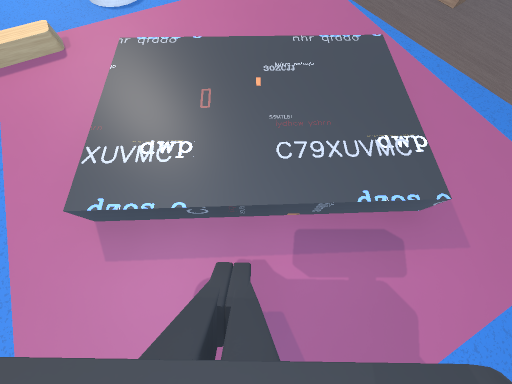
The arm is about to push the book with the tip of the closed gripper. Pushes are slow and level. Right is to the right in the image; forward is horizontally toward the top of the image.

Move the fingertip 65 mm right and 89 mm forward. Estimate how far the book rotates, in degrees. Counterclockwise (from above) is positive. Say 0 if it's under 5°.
26

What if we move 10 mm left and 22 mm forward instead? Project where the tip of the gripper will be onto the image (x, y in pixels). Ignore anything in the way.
(215, 234)
